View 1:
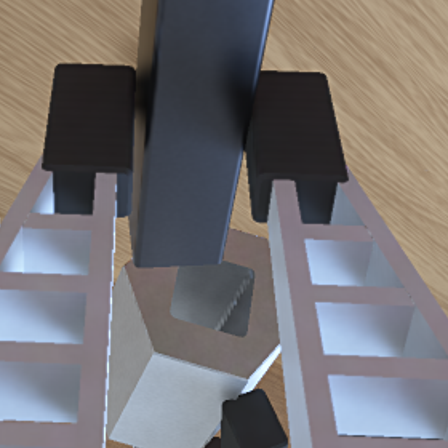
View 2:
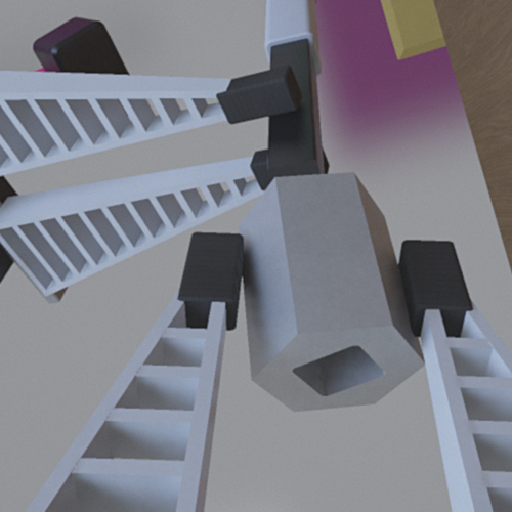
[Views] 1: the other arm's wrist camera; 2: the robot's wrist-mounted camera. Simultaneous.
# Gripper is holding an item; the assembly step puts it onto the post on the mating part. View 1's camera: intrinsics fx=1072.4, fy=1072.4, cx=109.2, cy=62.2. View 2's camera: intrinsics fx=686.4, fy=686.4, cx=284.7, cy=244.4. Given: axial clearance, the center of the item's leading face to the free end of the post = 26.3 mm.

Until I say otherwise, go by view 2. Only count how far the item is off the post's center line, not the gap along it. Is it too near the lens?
Yes
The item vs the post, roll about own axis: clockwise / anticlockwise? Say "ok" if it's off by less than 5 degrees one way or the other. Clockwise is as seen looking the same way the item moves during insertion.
anticlockwise
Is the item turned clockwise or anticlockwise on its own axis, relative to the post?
anticlockwise
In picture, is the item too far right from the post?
Yes
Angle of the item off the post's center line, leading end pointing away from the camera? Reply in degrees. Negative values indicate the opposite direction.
-8
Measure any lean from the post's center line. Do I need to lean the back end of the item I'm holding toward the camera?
Yes.
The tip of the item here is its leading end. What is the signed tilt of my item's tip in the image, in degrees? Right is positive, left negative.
-6°
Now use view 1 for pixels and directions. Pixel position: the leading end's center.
(213, 292)
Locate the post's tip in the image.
(173, 228)
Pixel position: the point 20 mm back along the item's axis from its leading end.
(183, 344)
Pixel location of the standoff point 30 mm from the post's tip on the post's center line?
(159, 333)
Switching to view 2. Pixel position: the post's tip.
(297, 184)
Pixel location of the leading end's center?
(311, 220)
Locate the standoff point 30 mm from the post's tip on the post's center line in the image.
(299, 267)
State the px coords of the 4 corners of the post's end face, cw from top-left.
(266, 169), (316, 159), (326, 199), (278, 208)
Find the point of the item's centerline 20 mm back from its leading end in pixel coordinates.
(325, 296)
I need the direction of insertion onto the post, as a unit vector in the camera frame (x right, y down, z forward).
[0.00, -0.67, 0.74]
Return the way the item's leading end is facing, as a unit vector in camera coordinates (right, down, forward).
[-0.11, -0.76, 0.64]
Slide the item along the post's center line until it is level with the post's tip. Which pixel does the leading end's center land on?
(308, 150)
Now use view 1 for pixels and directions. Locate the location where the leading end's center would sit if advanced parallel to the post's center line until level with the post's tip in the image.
(232, 198)
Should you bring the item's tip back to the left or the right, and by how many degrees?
The left, 10°
